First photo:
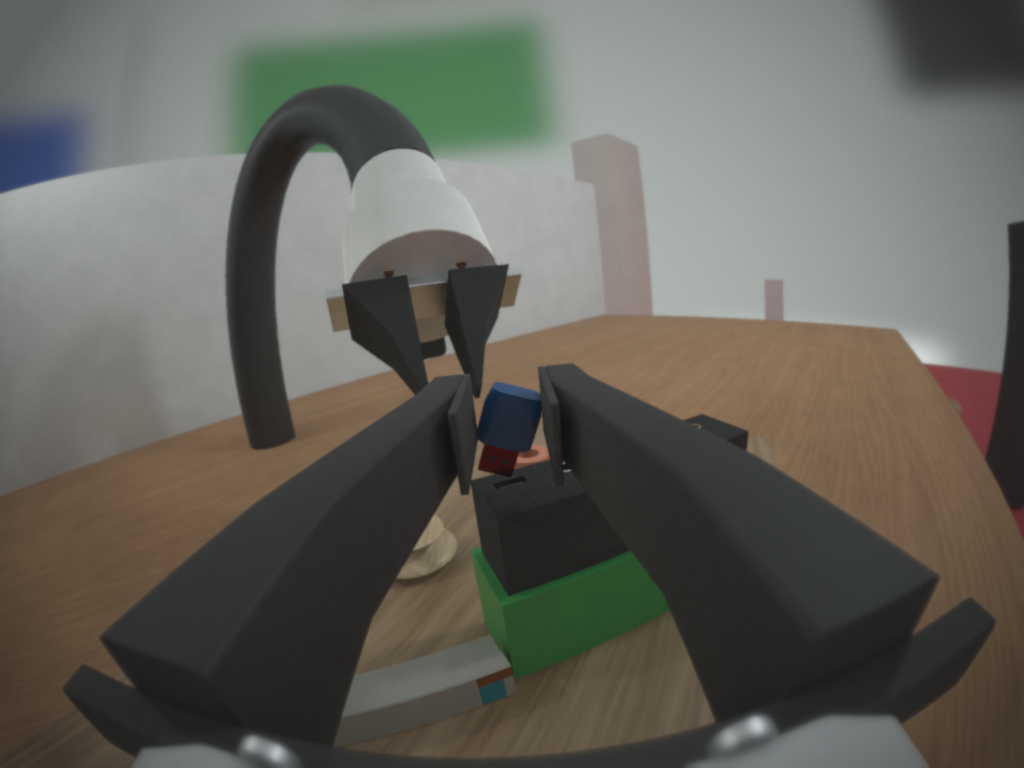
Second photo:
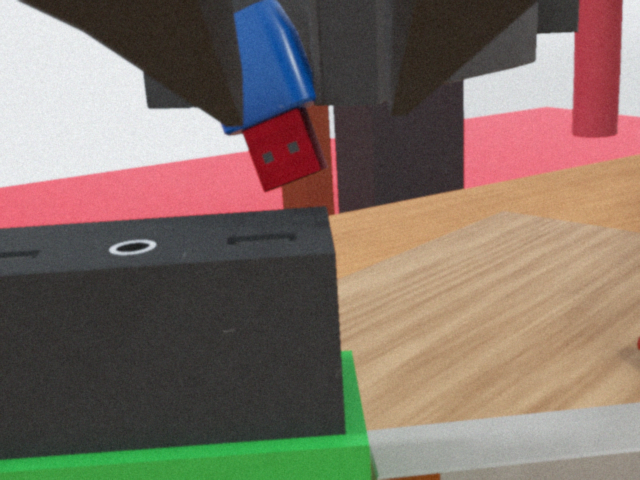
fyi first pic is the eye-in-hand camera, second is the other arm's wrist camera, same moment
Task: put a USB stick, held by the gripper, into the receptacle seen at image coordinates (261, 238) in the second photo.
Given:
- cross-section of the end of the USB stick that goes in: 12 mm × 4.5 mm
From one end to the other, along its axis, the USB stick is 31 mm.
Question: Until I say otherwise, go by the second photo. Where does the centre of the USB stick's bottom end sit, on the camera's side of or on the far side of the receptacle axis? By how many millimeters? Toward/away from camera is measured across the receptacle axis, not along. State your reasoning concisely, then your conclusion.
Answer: The second photo: lower end at (296, 181), receptacle at (261, 238)
The first photo: lower end at (494, 470), receptacle at (510, 482)
Let g be the gap along the axis, d the offset away from the second photo's camera, and s the offset to the right in the second photo
s ≈ 7.0 mm
In the second photo it looks 9.9 mm out along the axis: 0.96 g + 0.29 d - 0.01 s = 9.9
In the first photo it looks 4.7 mm out along the axis: 0.89 g - 0.44 d - 0.16 s = 4.7
Solving: g = 8.9 mm, d = 4.8 mm
So: far side, 4.8 mm
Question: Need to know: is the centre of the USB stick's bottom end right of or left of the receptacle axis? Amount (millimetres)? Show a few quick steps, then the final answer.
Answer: Lower end at (296, 181), receptacle at (261, 238)
Gap along the axis ≈ 9.0 mm
Pushed straight in, it lands at (299, 228)
Its miss has a component of 38.4 px right
Scale that way ≈ 5.48 px/mm
Offset = 38.4 / 5.48 = 7.0 mm
So: right, 7.0 mm
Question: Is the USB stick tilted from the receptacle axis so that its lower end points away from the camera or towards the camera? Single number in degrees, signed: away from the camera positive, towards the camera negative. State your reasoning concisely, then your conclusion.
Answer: If it were straight, the USB stick would be seen about 78° from end-on
It's seen about 92° from end-on
Its back end leans 92 - 78 = 14° away from the camera, so its lower end points towards the camera
So: -14
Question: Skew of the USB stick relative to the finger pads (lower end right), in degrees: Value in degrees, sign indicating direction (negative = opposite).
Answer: 20
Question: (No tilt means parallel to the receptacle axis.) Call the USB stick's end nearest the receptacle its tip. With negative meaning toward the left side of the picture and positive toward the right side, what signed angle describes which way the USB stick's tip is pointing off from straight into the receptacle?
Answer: +16°
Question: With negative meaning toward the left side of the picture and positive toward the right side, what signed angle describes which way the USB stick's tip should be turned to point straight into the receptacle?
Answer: -16°
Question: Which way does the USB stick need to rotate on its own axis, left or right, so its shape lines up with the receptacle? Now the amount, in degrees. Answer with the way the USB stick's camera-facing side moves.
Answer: right, 21°
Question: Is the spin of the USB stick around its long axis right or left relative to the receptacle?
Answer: left
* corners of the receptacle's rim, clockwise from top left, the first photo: (492, 483), (523, 475), (528, 480), (496, 489)
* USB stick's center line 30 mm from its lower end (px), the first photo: (517, 393)
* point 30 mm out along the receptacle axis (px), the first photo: (501, 405)
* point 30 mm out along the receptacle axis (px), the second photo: (247, 67)
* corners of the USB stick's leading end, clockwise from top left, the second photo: (263, 193), (320, 171), (329, 168), (273, 190)
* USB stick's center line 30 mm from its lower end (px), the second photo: (238, 24)
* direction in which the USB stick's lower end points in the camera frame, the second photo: [0.35, 0.94, 0.06]
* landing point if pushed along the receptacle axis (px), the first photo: (497, 493)
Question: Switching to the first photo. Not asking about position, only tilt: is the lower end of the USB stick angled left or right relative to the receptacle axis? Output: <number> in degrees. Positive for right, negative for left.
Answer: -20
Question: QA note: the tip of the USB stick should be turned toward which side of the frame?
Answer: Right
